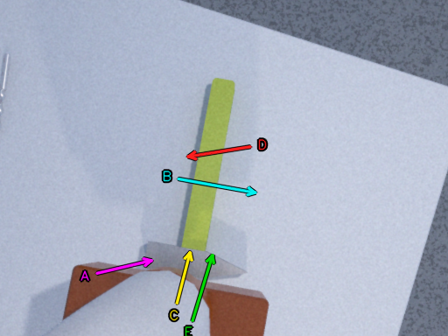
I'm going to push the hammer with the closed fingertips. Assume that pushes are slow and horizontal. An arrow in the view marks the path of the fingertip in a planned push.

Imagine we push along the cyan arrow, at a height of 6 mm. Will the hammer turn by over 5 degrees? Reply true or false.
true
